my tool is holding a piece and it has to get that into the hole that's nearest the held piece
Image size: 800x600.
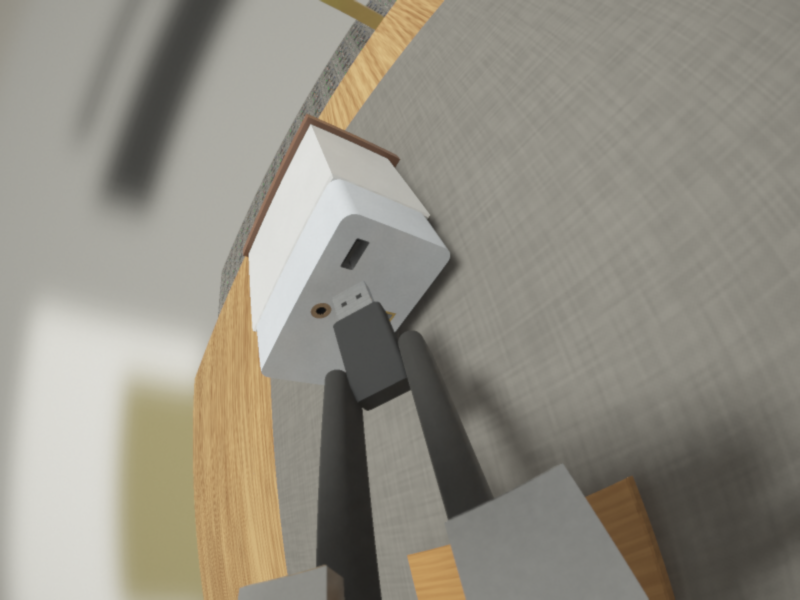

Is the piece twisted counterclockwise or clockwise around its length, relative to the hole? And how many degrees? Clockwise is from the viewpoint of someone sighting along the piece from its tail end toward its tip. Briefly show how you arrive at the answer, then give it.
Across its tip, its midline runs from (334,301) to (366,284)
Matched to the hole, that would run from (342,305) to (359,279)
So it's rolled about 35° clockwise
So: clockwise, 35 deg
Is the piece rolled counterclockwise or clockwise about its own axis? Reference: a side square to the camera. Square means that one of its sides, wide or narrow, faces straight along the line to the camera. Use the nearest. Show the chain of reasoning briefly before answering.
Across its tip, its midline runs from (334,301) to (366,284)
Square to the camera, that would run from (333,298) to (367,286)
So it's rolled about 13° counterclockwise
So: counterclockwise
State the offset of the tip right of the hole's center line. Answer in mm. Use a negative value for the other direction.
-5.7
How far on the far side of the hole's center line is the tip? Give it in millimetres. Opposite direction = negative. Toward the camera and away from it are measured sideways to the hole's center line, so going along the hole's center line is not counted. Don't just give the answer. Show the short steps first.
Tip at (350,292), hole at (354,254)
Gap along the axis ≈ 12.5 mm
Pushed straight in, it lands at (342,269)
Its miss has a component of 10.0 px away from the camera
Scale that way ≈ 2.25 px/mm
Offset = 10.0 / 2.25 = 4.4 mm
So: +4.4
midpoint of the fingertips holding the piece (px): (379,368)
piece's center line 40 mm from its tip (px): (385,392)
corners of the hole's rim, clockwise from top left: (357,237), (370,242), (352,270), (339,266)
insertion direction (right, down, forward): [-0.31, -0.66, 0.69]
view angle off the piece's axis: 43 deg
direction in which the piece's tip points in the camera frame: [-0.31, -0.66, 0.69]
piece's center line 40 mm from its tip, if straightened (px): (385,392)
